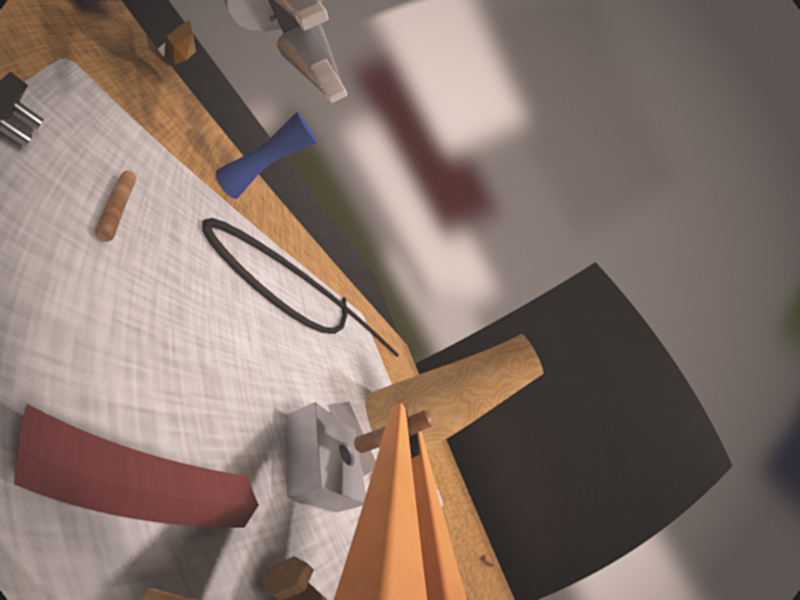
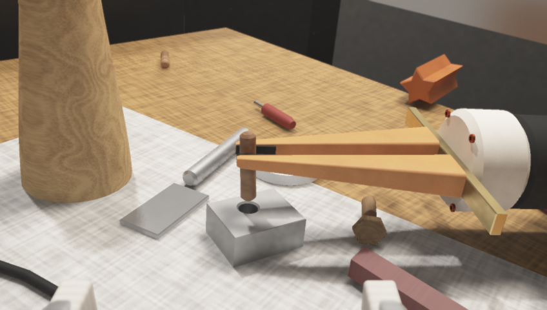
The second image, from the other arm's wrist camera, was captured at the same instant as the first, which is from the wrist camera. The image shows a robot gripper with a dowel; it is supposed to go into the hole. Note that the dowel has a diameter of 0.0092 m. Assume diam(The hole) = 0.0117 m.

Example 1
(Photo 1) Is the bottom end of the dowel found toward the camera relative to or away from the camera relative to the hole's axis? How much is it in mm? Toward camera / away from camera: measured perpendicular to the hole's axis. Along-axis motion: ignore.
0.8 mm toward

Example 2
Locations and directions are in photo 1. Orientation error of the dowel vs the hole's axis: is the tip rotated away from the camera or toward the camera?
Toward

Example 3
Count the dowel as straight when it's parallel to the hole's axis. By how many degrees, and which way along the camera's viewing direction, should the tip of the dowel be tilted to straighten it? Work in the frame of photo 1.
5° away from the camera

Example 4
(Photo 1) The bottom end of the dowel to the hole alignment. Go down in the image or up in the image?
Down

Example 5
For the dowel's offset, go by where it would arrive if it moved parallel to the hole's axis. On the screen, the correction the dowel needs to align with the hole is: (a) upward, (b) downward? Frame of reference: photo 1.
(b) downward
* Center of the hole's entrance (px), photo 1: (346, 454)
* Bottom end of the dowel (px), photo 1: (356, 446)
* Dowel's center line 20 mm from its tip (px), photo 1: (392, 432)
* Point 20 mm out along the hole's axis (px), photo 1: (380, 441)
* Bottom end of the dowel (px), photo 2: (248, 198)
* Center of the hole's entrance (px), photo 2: (248, 207)
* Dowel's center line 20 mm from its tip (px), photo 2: (248, 167)
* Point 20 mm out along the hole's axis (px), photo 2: (250, 177)
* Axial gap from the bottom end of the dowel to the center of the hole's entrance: 7.2 mm
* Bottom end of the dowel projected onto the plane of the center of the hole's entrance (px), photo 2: (247, 209)
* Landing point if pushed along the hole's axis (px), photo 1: (344, 450)

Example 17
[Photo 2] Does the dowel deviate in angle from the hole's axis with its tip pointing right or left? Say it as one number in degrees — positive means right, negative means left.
+4

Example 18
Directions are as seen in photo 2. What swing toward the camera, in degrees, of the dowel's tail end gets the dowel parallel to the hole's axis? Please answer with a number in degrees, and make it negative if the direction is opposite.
+4

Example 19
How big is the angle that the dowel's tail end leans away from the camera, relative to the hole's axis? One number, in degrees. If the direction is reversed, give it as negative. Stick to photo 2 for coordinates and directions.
+4
